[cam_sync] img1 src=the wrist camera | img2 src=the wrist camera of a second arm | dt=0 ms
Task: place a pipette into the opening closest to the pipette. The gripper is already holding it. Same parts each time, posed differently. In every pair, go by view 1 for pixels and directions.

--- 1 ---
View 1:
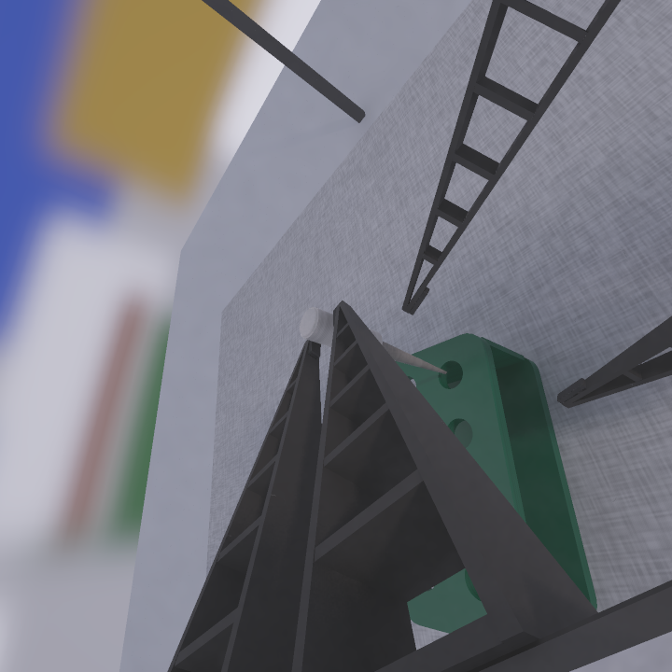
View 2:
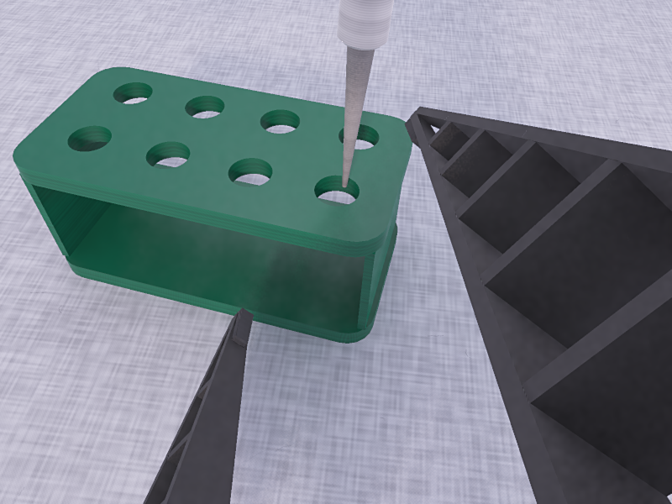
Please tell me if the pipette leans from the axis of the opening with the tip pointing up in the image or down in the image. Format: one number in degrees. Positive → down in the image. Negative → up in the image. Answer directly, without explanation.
1.5

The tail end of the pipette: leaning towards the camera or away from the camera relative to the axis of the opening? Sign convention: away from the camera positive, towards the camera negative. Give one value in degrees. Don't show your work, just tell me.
2.3

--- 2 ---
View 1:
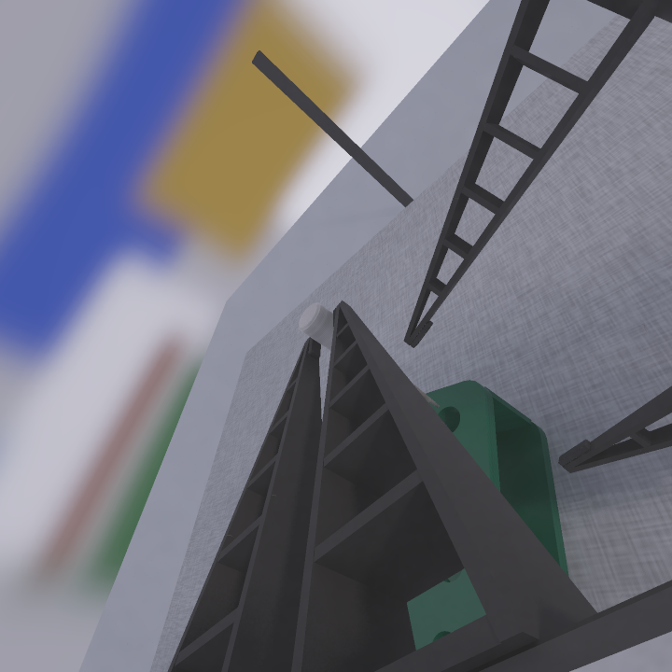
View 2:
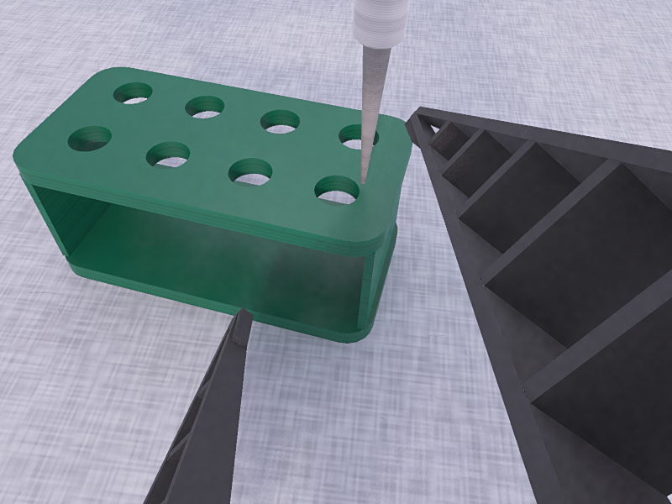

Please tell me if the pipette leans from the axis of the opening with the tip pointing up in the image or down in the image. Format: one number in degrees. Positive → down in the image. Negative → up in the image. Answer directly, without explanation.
2.1

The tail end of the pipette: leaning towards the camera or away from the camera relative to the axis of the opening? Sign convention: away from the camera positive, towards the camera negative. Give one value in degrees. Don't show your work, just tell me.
-1.1

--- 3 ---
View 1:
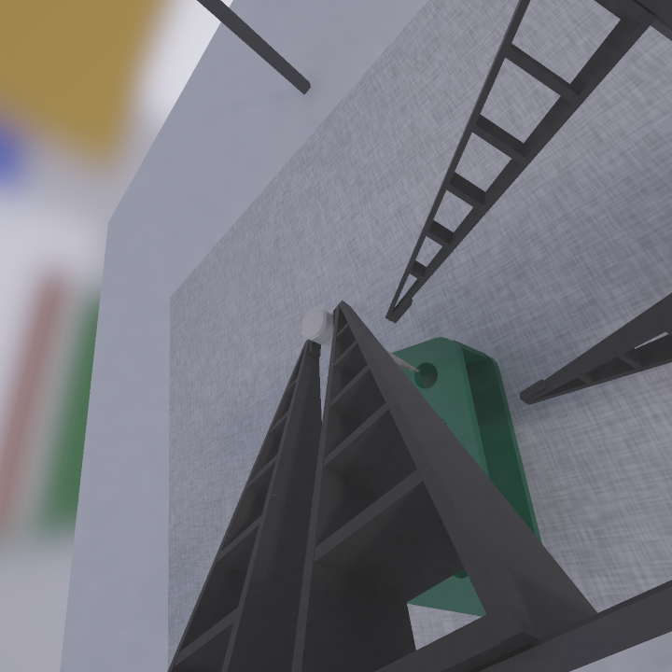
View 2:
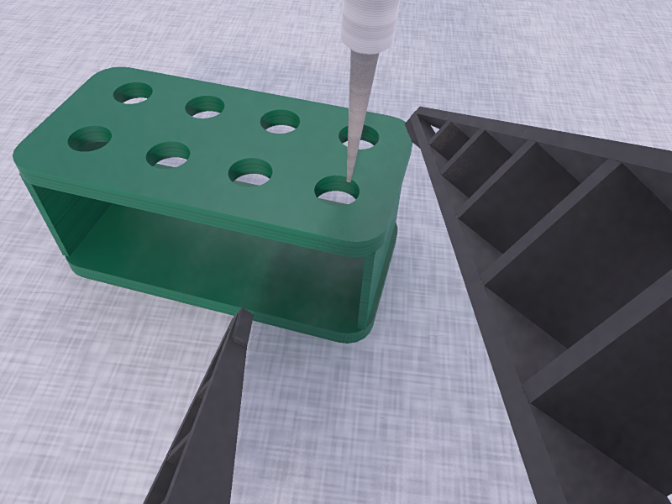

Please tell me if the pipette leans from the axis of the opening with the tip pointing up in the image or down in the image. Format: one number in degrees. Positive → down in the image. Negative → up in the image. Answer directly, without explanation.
5.0

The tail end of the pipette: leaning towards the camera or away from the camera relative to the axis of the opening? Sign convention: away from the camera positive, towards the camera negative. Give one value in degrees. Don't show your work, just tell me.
-2.3

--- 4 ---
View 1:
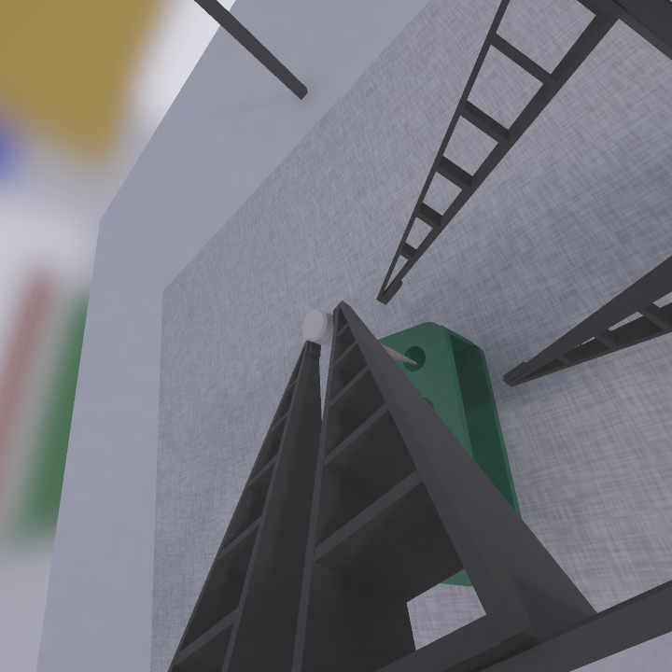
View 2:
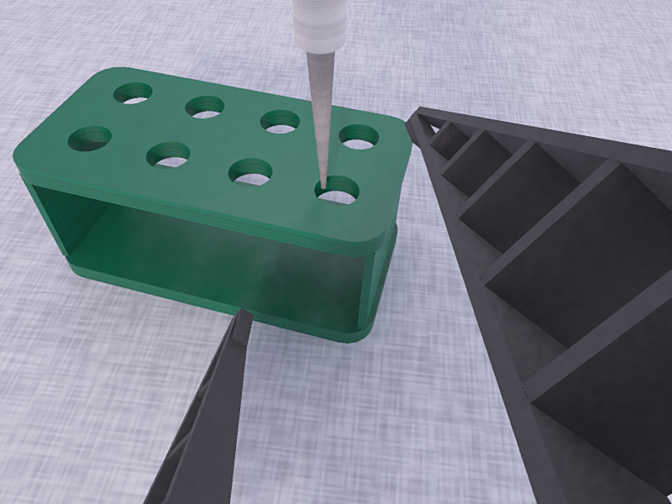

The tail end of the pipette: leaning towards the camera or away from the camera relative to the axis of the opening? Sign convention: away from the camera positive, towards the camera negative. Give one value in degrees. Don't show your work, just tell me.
-2.9
